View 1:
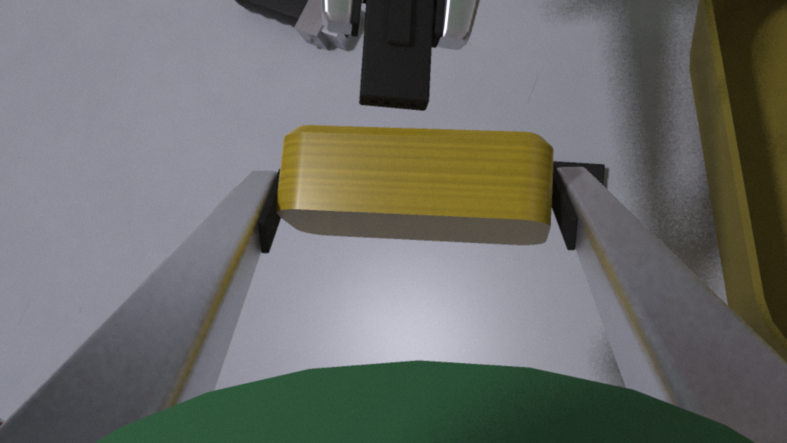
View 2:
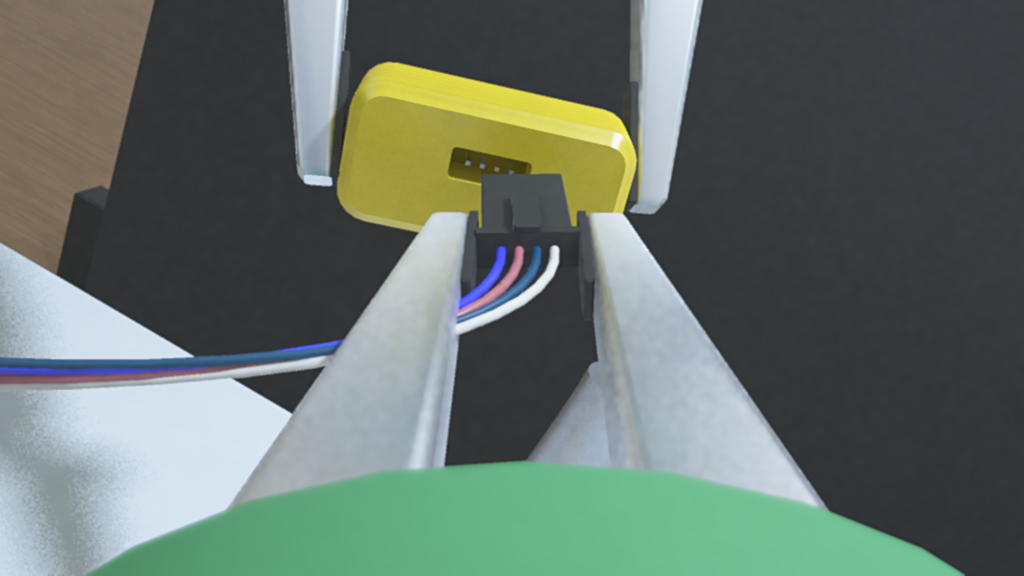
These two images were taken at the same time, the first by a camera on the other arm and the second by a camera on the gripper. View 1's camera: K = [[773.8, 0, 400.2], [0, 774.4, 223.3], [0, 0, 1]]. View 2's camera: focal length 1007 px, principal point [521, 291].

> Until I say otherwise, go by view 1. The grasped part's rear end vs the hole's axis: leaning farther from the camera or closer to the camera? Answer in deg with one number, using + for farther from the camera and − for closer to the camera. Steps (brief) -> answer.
Tip at [393, 103]
20 mm back along its center line: [399, 8]
If it were straight, that would be at [401, 6]
The difference has a component of 2.2 px farther from the camera
At about 2.39 px/mm, that's 2.2 / 2.39 = 0.9 mm
Its rear end leans asin(0.9 / 20) = 3° that way, so its tip points closer to the camera
Answer: +3
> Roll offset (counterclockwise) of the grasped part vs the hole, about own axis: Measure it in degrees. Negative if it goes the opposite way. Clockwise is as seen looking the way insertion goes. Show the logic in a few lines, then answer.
Across its tip, its midline runs from [359, 100] to [427, 106]
Matched to the hole, that would run from [359, 103] to [427, 103]
So it's rolled about 13° counterclockwise
Answer: +13
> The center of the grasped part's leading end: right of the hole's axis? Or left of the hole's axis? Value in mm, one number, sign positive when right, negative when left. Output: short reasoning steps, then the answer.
Tip at [393, 103], hole at [418, 142]
Gap along the axis ≈ 7.4 mm
Pushed straight in, it lands at [390, 140]
Its miss has a component of 27.8 px left
Scale that way ≈ 5.33 px/mm
Offset = 27.8 / 5.33 = 5.2 mm
Answer: -5.2
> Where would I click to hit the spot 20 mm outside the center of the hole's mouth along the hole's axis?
[425, 43]
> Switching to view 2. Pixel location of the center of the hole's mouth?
[489, 170]
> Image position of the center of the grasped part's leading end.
[521, 187]
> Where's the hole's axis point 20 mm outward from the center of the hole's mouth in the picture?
[488, 211]
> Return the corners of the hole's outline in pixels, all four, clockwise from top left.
[453, 145], [533, 163], [525, 194], [446, 177]
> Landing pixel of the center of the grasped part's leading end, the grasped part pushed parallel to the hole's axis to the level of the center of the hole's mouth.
[520, 173]
